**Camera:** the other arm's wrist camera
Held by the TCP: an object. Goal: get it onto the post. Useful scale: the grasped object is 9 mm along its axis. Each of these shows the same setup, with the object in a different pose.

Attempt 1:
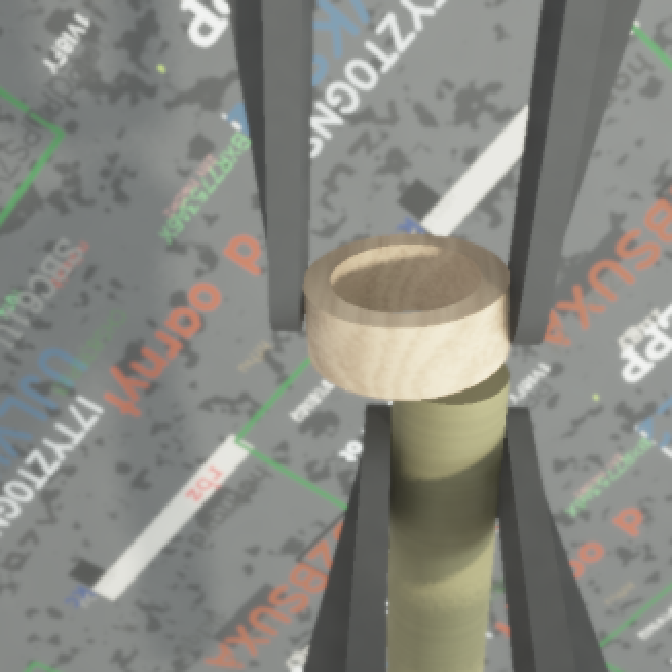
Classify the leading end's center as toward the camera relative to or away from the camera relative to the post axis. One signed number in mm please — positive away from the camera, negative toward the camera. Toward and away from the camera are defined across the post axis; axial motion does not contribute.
0
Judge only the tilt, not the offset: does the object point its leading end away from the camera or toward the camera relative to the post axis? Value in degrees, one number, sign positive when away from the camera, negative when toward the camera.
0

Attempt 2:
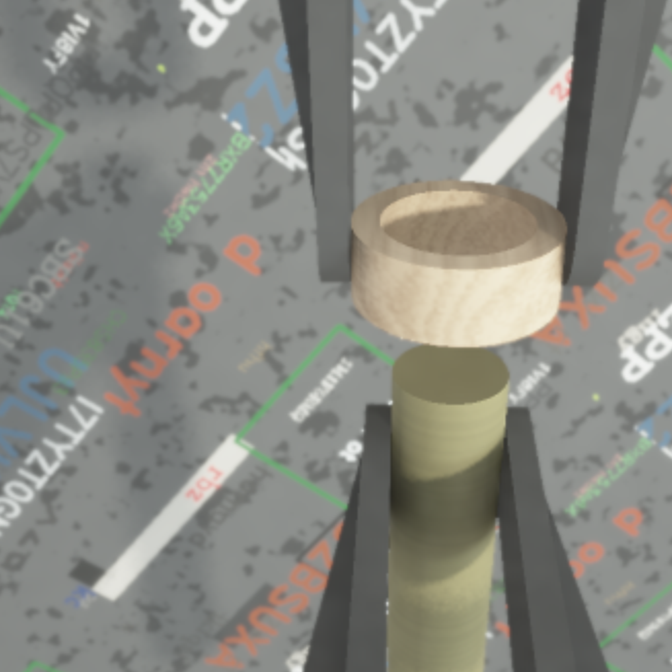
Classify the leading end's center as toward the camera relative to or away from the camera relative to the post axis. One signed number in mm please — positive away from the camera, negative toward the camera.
0
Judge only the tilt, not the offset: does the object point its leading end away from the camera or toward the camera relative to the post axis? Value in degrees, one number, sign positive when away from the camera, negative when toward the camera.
0

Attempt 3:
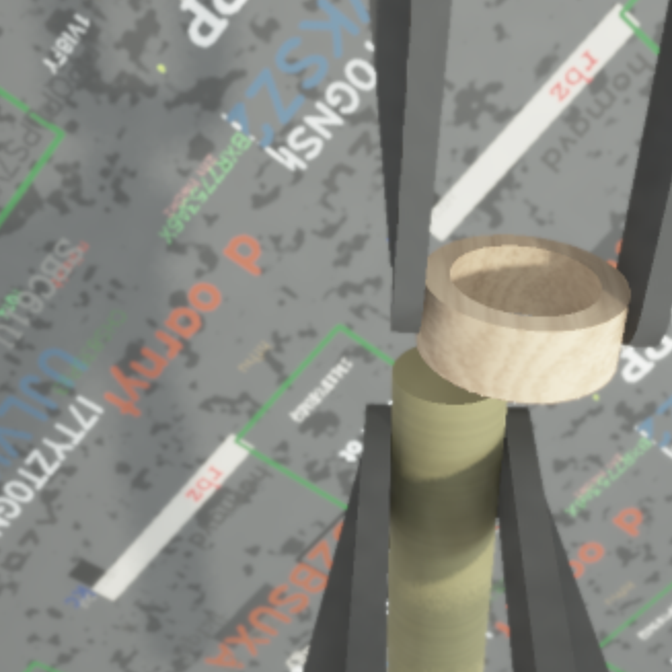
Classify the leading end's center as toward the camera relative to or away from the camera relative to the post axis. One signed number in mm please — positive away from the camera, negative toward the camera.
1

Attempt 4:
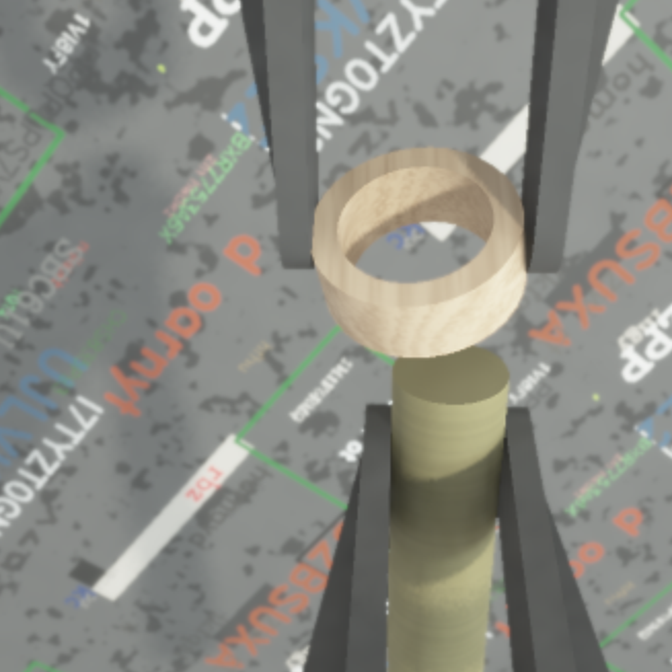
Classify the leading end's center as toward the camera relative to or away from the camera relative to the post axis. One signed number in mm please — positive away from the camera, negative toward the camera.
3
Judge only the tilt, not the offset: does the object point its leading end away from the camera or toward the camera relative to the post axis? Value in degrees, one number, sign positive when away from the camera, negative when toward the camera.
23
